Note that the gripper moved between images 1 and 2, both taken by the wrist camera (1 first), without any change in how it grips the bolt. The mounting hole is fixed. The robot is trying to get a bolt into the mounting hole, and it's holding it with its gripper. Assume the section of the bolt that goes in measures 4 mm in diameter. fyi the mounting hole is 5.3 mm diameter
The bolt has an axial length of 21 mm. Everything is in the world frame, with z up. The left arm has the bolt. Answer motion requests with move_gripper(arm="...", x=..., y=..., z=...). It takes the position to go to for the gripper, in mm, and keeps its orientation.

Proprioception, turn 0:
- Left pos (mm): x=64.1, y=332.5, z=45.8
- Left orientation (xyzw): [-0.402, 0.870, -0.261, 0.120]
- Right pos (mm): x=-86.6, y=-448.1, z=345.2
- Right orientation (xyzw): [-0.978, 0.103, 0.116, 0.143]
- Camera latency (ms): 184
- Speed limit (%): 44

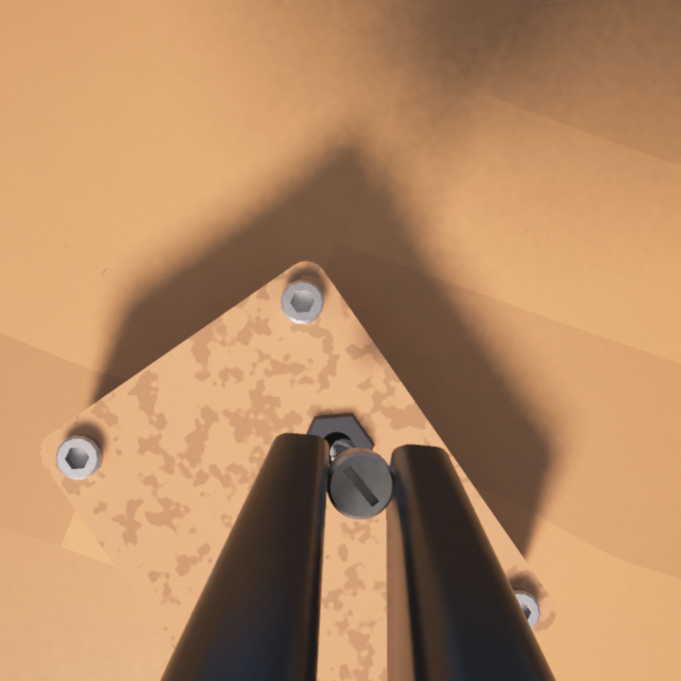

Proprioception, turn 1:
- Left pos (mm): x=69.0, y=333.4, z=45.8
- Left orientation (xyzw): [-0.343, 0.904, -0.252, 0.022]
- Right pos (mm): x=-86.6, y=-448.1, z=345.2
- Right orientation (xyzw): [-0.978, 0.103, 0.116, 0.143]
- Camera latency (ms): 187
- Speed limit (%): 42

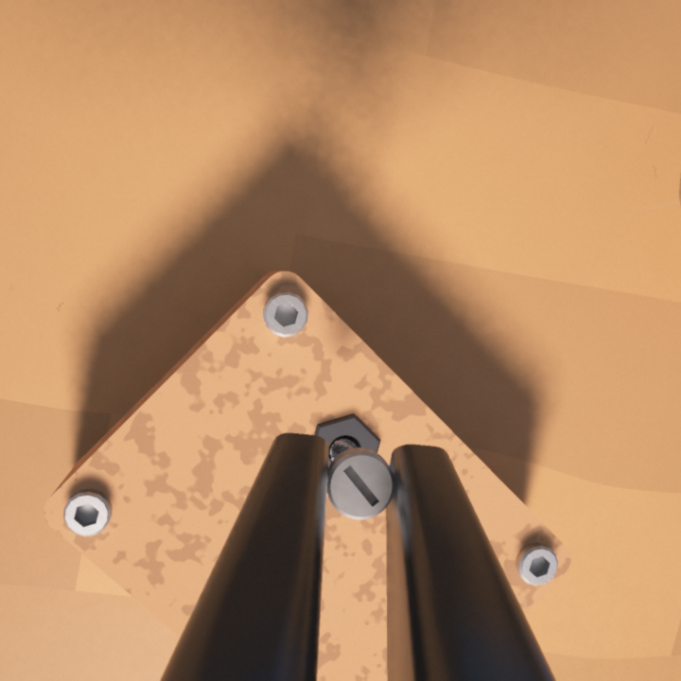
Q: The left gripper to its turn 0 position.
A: move_gripper(arm="left", x=64.1, y=332.5, z=45.8)
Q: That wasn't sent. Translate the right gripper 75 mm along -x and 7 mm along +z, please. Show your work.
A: Now at x=-86.6, y=-448.1, z=345.2
Move by x=-75.0, y=0.0, z=7.0
x: -86.6 - 75.0 = -161.6
y: -448.1 + 0.0 = -448.1
z: 345.2 + 7.0 = 352.2
Answer: move_gripper(arm="right", x=-161.6, y=-448.1, z=352.2)
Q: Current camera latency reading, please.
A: 187 ms
